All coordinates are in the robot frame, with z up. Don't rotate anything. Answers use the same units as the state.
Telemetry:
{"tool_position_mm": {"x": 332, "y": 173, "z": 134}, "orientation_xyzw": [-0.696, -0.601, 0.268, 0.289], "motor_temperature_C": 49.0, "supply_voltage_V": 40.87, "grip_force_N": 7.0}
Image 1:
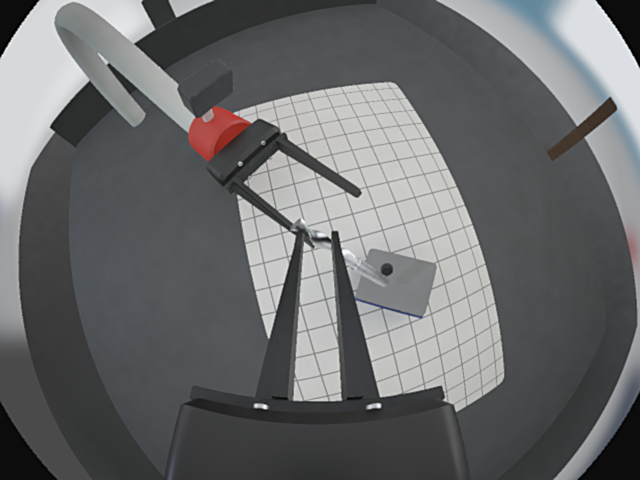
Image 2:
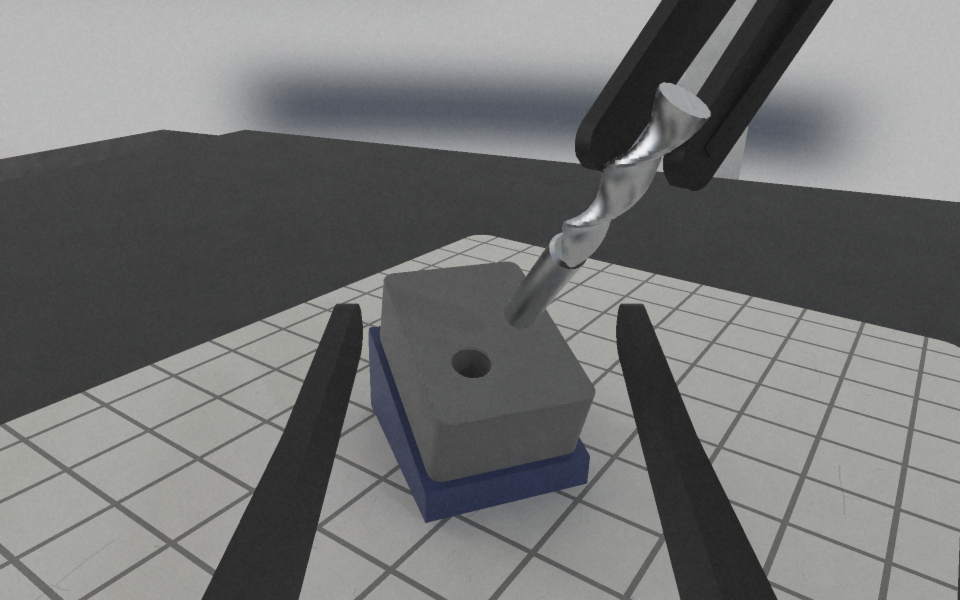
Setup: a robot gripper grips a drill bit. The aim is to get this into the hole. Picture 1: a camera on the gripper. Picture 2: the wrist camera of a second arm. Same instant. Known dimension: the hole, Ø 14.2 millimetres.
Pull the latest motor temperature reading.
49.0 C
